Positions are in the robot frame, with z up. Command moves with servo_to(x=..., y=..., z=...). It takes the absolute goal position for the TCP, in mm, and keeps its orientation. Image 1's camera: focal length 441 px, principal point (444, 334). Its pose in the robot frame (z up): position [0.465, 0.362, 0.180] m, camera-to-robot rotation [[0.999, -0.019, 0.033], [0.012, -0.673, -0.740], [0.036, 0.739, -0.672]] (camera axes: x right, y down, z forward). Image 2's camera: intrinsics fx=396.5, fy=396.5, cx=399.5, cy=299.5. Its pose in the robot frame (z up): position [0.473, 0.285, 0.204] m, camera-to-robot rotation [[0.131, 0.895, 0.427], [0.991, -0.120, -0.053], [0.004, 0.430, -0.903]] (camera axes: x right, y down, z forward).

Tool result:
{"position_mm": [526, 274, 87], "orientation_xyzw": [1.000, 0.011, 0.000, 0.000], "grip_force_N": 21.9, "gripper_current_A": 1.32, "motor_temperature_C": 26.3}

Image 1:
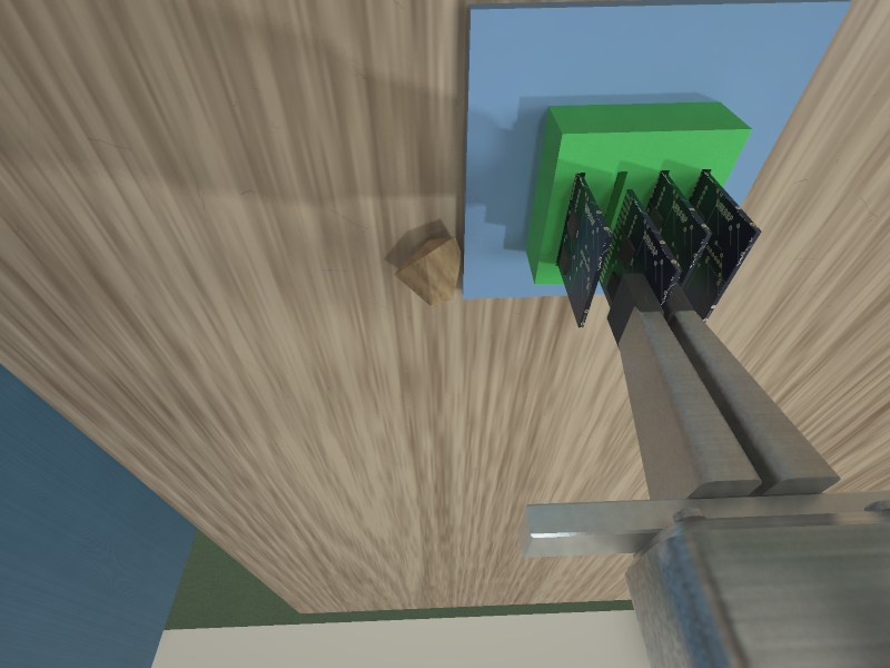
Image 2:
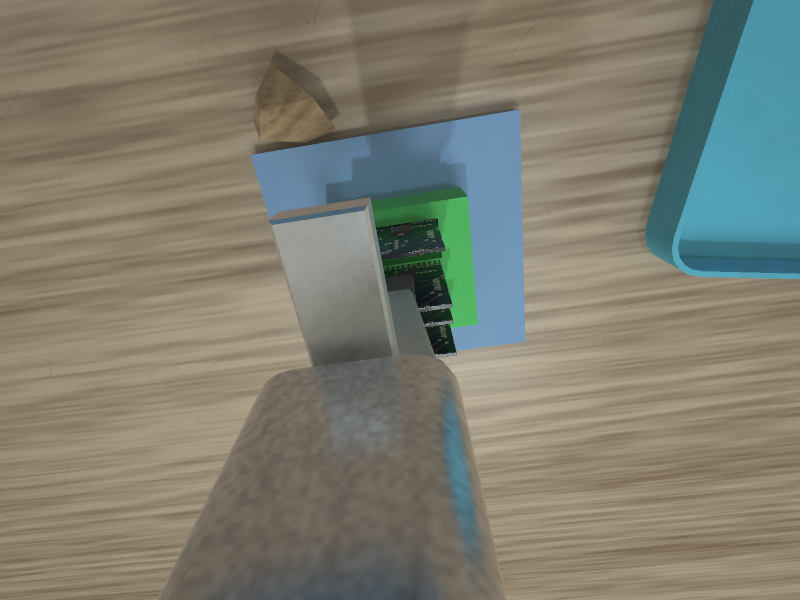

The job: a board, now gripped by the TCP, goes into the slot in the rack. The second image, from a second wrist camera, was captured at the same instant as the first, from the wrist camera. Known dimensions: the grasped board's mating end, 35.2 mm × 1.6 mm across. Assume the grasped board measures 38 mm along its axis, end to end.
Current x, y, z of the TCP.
[526, 274, 87]
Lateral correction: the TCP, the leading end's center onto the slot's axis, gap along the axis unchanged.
servo_to(x=526, y=275, z=87)
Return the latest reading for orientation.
[1.000, 0.011, 0.000, 0.000]
